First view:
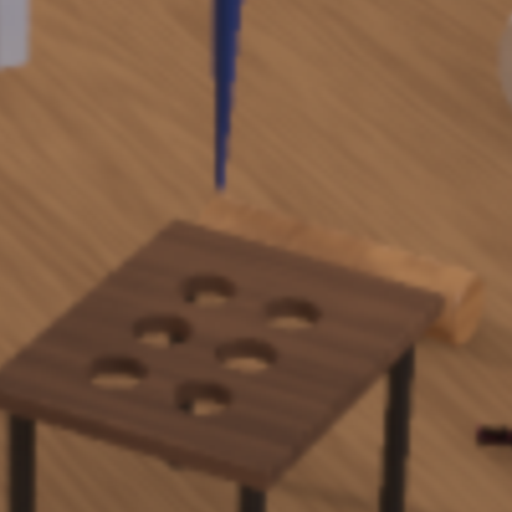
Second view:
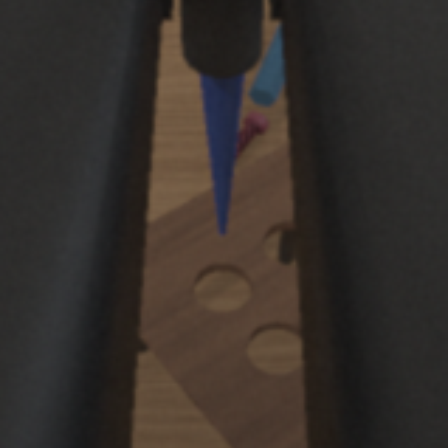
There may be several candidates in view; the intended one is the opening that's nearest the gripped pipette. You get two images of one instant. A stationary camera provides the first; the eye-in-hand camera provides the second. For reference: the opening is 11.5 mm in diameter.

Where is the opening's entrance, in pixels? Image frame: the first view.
(207, 289)
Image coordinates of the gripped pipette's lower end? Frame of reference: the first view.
(220, 189)
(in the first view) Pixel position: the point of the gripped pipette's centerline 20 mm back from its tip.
(223, 91)
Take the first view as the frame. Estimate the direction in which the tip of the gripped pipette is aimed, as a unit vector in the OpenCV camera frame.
[-0.06, 0.88, 0.48]
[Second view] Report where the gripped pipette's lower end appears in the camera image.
(222, 232)
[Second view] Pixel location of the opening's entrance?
(222, 286)
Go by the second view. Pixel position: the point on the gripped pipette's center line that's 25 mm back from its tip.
(222, 158)
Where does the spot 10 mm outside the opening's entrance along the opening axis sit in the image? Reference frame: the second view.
(222, 266)
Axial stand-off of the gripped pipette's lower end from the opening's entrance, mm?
20.5 mm
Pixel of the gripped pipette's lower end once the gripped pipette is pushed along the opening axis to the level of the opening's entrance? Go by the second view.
(222, 278)
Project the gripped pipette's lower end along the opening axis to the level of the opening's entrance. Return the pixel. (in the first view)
(216, 287)
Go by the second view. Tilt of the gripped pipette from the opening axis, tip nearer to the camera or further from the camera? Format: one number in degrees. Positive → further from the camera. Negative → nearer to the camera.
0
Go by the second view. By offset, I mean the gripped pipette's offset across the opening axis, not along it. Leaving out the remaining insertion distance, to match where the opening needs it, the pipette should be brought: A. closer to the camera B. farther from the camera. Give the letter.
A
